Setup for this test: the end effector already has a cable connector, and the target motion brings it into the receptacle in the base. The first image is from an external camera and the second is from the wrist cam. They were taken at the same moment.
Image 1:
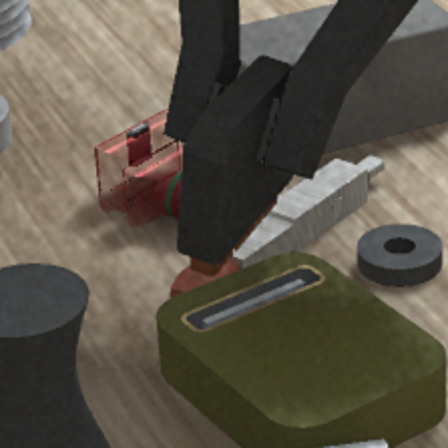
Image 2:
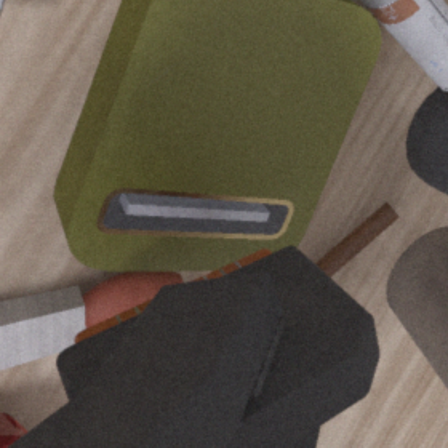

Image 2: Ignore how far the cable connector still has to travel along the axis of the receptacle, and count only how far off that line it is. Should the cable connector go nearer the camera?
Yes
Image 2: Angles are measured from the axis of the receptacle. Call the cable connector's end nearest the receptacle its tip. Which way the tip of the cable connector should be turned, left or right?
It should be turned to the right.
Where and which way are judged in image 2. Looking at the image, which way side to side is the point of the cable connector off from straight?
Left
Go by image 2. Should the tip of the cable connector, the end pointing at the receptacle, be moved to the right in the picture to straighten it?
Yes
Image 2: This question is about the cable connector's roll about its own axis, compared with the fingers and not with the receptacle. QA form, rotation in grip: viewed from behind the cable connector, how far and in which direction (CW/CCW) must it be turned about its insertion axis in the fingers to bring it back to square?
5° CCW
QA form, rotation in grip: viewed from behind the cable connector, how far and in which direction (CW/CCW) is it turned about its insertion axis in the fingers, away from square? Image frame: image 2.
5° CW
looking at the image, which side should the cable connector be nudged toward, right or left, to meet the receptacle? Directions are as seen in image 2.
right
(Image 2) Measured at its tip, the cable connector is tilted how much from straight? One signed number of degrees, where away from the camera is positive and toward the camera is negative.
+9°
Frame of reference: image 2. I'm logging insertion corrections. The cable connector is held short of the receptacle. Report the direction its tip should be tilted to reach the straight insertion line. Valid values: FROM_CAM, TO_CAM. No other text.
TO_CAM
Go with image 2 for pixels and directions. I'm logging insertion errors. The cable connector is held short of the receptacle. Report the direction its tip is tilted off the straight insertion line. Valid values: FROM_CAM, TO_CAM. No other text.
FROM_CAM
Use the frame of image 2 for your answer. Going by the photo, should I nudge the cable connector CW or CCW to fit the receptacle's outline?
Nudge it 29° CW.
